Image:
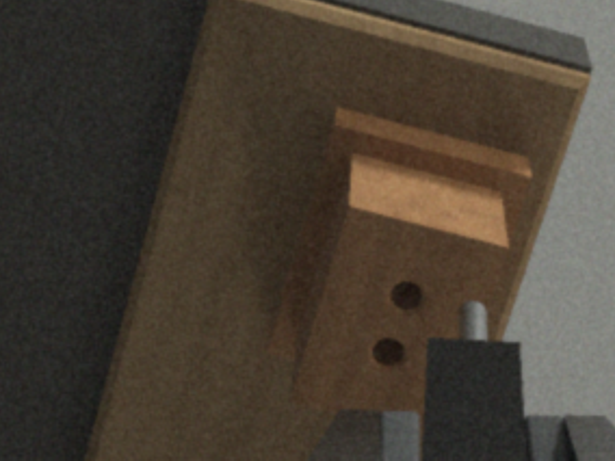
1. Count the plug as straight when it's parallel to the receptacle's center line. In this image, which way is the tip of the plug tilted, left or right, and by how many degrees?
Right, 3 degrees
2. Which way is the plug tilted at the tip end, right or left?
Right
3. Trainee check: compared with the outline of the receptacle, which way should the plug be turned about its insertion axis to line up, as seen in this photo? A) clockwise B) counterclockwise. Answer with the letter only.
A
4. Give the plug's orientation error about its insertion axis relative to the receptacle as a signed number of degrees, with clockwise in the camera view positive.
-15°
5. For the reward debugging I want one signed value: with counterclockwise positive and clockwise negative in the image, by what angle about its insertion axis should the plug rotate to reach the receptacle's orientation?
-15°
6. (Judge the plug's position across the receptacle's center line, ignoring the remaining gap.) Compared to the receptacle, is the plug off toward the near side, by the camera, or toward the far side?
Toward the near side, 3.0 mm.
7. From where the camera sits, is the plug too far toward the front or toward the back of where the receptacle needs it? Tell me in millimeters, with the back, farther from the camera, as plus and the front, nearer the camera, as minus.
-3.0 mm
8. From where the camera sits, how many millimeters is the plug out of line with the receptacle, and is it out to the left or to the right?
5.4 mm, to the right
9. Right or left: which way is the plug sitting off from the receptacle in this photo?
right
